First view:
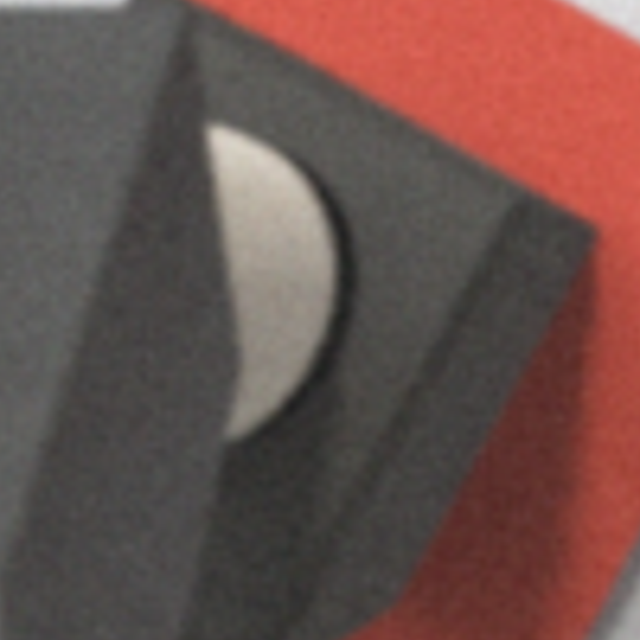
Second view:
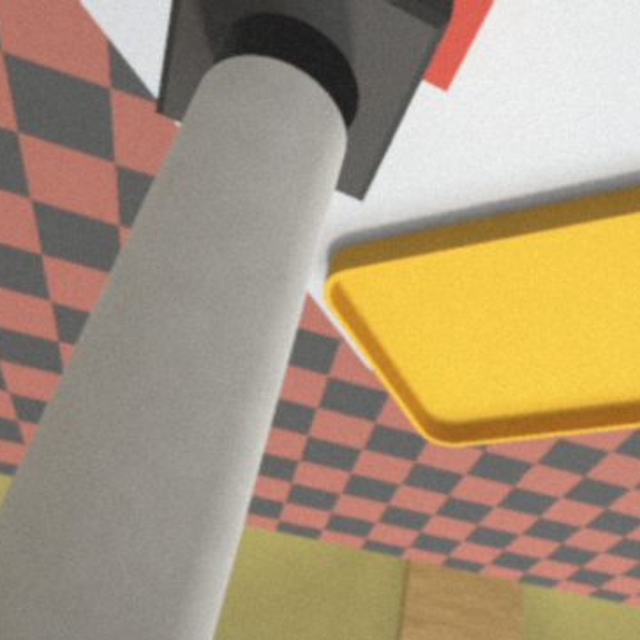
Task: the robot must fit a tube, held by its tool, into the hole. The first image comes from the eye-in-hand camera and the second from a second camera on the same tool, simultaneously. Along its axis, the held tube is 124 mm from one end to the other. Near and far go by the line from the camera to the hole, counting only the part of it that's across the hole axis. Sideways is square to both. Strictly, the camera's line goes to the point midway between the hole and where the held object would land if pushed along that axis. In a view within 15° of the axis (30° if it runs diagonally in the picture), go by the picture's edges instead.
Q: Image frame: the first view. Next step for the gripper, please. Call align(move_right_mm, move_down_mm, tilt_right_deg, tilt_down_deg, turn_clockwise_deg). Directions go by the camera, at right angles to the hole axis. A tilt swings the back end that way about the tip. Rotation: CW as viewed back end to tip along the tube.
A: align(0.0, 0.1, 0, 0, 0)
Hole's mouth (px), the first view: (207, 292)
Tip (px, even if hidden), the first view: (181, 290)
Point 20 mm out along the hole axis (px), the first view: (148, 289)
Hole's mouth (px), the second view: (287, 85)
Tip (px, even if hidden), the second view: (274, 122)
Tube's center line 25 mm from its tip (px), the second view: (231, 239)
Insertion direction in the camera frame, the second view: [0.07, -0.84, 0.54]
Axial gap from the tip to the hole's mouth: 9.3 mm
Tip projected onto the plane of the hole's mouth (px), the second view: (287, 85)
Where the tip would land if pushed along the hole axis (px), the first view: (207, 291)
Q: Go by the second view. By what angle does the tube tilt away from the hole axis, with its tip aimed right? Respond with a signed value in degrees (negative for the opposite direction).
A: 0
